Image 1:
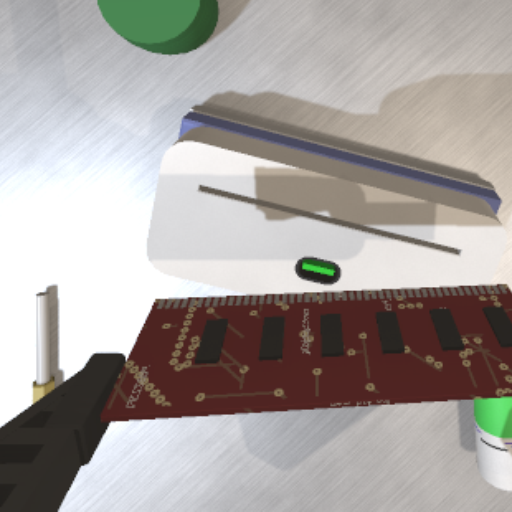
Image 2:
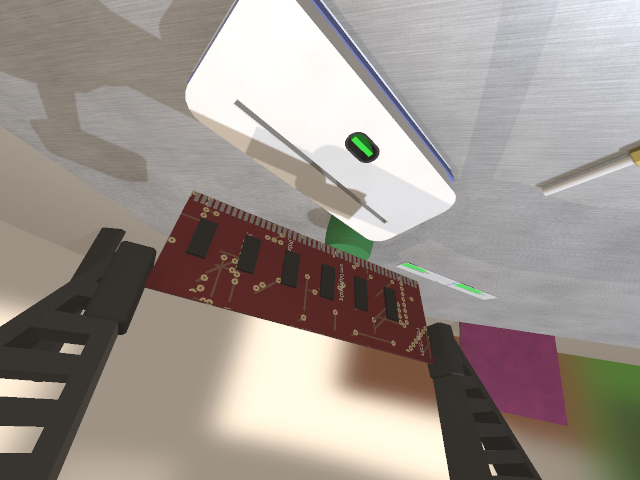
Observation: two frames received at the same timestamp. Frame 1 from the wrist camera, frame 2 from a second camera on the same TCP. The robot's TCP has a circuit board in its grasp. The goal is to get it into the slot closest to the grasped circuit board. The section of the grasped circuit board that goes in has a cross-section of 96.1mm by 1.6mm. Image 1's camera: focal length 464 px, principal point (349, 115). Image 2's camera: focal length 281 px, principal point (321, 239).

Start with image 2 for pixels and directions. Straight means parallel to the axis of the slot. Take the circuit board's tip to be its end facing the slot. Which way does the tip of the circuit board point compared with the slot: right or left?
Right

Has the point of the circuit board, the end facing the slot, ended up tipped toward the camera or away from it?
Away from it

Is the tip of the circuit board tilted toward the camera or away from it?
away

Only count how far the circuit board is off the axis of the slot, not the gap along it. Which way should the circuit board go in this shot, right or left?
It should go right.

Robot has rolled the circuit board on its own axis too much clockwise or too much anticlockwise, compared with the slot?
anticlockwise

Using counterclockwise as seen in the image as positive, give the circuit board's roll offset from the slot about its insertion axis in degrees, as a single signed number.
15
